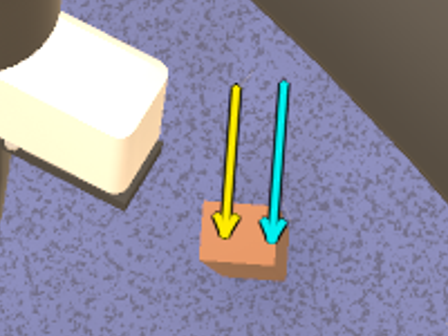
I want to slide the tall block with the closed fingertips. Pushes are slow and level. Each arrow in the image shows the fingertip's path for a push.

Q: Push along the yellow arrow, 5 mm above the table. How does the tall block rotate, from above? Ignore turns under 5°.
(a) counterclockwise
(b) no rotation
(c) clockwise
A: a

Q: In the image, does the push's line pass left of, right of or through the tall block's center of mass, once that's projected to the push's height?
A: Left of it

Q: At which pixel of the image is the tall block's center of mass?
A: [248, 244]

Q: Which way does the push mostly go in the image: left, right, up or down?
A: down
